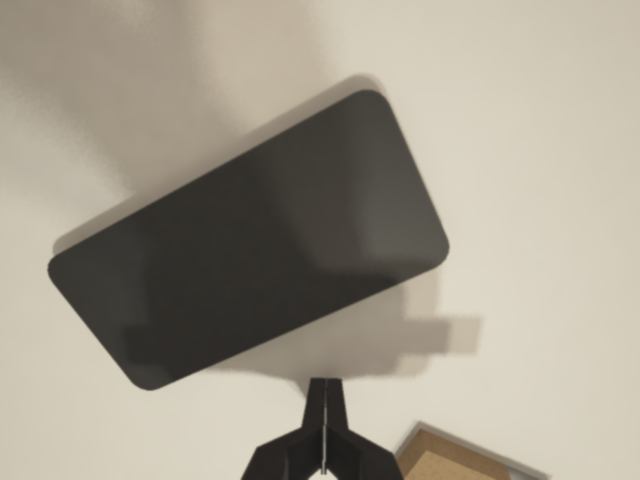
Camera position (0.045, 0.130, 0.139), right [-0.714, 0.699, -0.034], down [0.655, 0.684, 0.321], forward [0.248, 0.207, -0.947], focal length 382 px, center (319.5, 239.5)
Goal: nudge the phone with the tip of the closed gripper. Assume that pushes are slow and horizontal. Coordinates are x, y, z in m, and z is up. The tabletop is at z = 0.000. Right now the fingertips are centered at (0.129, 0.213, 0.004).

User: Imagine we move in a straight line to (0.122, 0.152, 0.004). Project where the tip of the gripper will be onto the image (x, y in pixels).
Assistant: (231, 295)

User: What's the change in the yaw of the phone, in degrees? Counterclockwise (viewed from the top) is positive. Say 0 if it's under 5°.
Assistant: -21
